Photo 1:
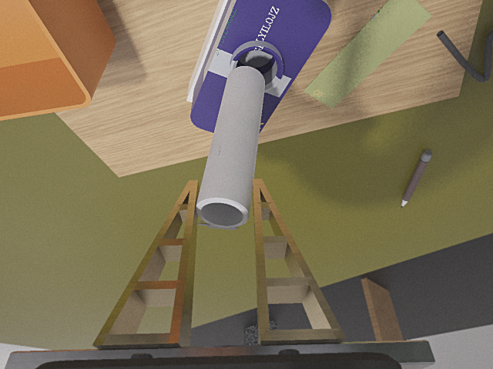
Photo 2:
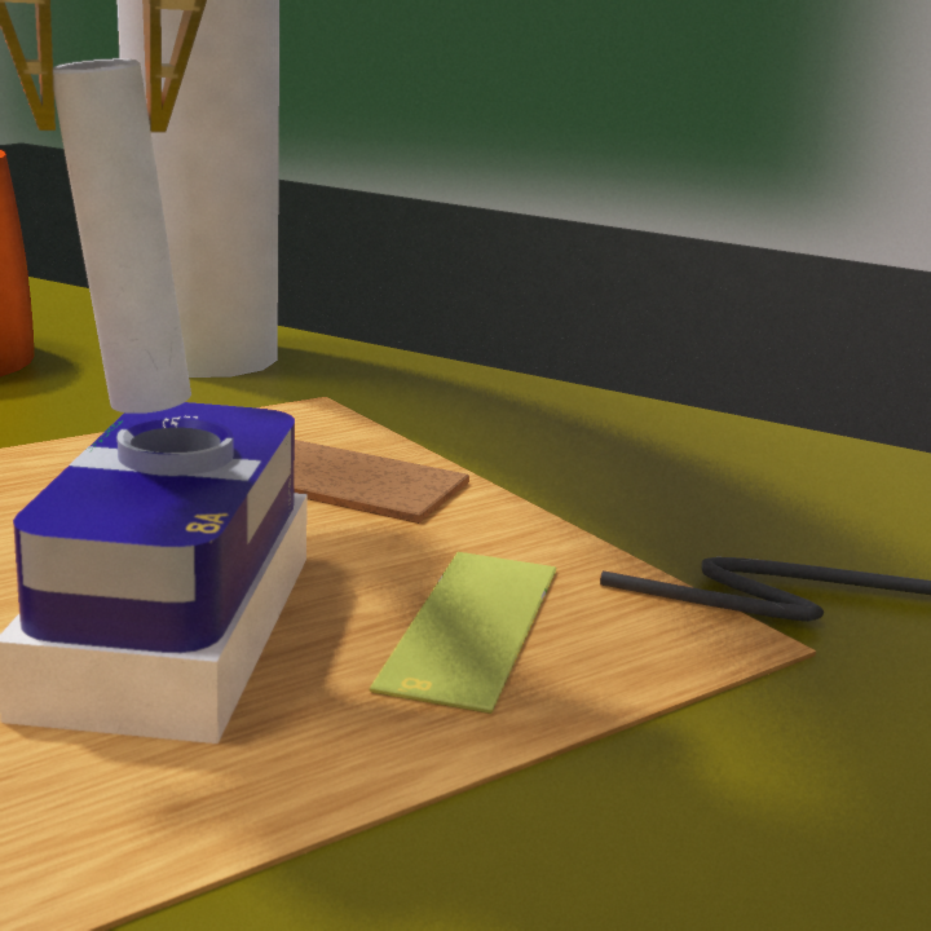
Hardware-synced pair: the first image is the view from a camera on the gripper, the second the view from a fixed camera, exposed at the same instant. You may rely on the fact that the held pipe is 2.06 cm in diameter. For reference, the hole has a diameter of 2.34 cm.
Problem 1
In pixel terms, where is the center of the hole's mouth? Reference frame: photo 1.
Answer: (256, 71)

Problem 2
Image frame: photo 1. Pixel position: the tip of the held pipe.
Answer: (246, 83)

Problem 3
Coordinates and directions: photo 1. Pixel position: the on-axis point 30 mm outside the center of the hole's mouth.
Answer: (259, 105)

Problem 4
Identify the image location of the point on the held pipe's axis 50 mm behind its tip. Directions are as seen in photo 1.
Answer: (233, 150)

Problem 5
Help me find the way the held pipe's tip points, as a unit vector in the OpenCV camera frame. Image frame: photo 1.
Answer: [0.11, -0.79, 0.61]

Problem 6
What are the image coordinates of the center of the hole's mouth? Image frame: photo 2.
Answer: (175, 435)

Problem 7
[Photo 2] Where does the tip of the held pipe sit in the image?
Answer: (151, 398)

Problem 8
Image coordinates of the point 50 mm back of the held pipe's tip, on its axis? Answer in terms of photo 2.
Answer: (119, 207)

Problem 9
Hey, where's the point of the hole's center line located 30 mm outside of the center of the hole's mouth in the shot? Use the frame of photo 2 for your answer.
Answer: (173, 324)

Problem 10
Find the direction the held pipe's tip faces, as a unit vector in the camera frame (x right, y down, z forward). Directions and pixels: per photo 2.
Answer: [0.06, 0.92, 0.40]

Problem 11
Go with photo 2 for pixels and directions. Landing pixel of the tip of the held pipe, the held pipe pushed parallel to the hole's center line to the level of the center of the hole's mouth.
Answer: (152, 437)

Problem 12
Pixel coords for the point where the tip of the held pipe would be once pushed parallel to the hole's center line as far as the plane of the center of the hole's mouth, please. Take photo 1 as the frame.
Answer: (245, 72)

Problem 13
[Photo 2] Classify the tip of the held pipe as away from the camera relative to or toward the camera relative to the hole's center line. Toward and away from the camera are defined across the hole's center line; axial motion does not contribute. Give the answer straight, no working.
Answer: toward

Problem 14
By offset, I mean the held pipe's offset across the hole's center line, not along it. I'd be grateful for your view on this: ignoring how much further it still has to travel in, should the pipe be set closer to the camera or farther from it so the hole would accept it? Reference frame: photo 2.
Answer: farther

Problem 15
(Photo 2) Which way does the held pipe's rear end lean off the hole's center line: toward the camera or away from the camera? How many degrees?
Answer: toward, 1.6 degrees

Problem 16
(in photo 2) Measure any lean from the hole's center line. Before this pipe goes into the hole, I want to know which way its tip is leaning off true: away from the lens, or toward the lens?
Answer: Away from the lens

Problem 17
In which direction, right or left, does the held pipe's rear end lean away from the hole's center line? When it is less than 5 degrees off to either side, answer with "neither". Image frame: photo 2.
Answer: left
